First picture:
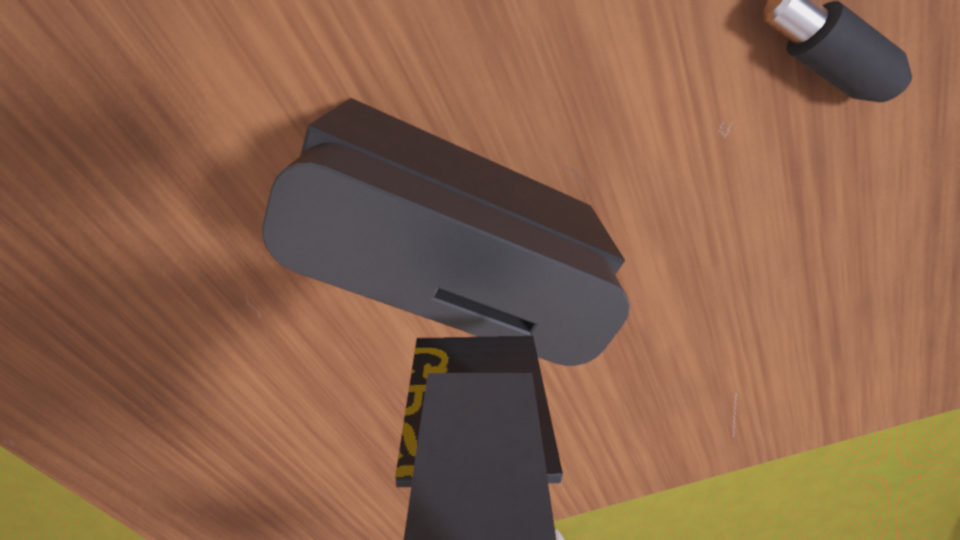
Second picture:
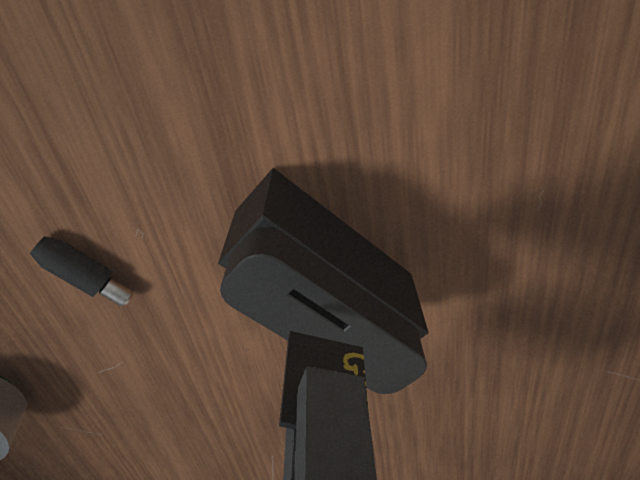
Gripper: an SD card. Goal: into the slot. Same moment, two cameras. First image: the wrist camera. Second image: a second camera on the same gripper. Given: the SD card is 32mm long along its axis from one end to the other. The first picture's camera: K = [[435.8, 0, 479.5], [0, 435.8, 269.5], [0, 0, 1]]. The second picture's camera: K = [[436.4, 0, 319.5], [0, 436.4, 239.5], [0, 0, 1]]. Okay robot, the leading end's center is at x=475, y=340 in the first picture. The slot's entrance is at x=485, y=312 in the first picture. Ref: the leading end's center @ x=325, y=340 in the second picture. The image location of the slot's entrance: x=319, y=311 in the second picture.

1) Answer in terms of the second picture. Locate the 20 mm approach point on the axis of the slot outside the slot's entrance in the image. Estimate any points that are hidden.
x=319, y=356
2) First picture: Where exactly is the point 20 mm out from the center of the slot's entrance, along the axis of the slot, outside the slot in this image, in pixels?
x=488, y=372
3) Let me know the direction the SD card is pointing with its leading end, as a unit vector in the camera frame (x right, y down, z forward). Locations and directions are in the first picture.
[-0.03, -0.49, 0.87]
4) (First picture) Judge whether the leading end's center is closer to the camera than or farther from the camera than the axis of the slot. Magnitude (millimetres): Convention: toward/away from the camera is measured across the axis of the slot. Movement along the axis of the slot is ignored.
Closer, 1 mm
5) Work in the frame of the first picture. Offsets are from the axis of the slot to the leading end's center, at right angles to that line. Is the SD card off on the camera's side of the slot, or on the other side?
the camera's side
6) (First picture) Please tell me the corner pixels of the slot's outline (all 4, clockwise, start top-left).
x=438, y=289, x=535, y=325, x=529, y=333, x=433, y=298
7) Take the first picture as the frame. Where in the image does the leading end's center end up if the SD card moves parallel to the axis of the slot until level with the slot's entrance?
x=474, y=307
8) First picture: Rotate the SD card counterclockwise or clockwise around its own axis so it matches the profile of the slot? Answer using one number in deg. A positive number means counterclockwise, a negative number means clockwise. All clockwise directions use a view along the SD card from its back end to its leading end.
-24
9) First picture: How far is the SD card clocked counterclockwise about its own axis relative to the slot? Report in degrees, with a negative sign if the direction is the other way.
24
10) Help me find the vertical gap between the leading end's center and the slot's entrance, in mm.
12 mm
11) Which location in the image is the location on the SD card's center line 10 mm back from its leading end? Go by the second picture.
x=325, y=365
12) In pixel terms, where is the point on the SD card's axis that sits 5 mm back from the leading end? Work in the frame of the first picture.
x=475, y=356
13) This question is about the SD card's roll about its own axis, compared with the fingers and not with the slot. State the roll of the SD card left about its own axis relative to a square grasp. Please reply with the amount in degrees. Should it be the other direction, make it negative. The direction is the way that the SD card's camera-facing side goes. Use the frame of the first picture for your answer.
0
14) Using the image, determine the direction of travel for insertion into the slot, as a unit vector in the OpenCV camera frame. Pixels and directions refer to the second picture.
[0.00, -0.54, 0.84]
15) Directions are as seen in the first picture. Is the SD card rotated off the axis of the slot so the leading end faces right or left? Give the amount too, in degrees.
Left, 1 degree
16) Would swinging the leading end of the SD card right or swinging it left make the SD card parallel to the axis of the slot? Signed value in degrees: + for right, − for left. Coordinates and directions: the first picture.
1
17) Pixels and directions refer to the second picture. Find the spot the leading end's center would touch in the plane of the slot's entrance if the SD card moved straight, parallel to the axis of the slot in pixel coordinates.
x=325, y=315
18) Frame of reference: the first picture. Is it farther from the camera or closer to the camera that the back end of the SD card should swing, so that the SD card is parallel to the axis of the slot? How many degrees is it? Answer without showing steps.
0 degrees
